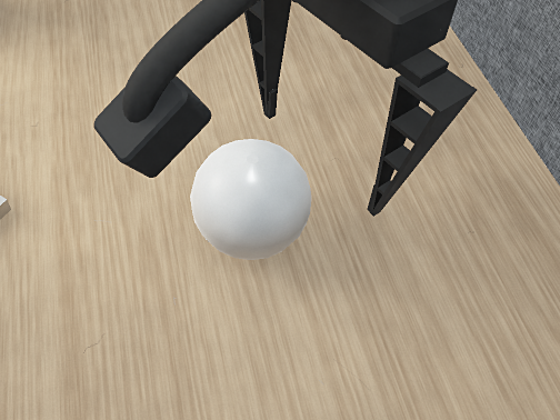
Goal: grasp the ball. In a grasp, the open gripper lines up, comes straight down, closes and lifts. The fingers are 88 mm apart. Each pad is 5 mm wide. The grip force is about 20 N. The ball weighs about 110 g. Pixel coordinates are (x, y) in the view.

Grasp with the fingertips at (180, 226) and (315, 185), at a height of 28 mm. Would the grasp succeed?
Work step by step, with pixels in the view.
Way in: clear.
The fingers overlap it by 43 mm from their tips.
Width at the pads: 71 mm
Once gripped, the pads press on it head-on.
Weight: about 110 g
Center of mass: (250, 199), 2 mm horizontally from the middle of where it's gripped
The pads can hold that.
Answer: Yes.
